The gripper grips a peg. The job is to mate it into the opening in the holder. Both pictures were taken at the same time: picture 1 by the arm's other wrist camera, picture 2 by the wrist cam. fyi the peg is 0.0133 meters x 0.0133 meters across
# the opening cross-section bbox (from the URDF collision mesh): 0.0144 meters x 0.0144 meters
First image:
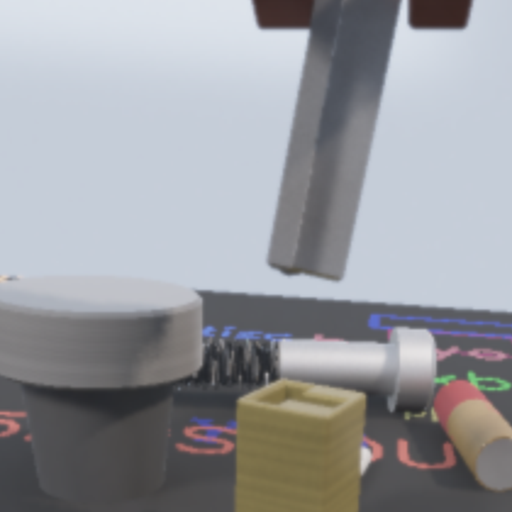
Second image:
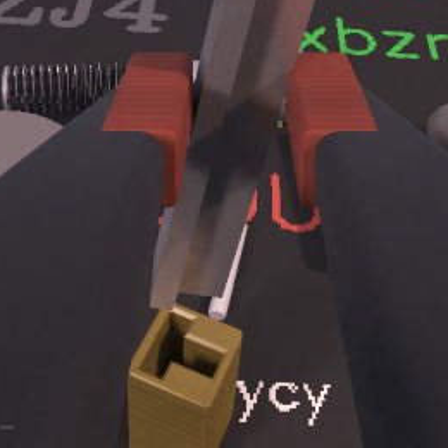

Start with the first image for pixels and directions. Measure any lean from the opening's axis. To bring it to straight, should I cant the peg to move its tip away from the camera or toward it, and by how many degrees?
Tip away from the camera, 6°
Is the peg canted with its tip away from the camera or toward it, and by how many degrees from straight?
Tip toward the camera, 6°
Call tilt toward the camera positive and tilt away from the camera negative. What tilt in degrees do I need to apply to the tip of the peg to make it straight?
-6°
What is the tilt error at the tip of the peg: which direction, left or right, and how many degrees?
Left, 9°
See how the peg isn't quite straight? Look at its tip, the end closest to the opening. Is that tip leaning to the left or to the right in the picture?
Left
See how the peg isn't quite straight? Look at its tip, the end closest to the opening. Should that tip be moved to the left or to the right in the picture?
Right
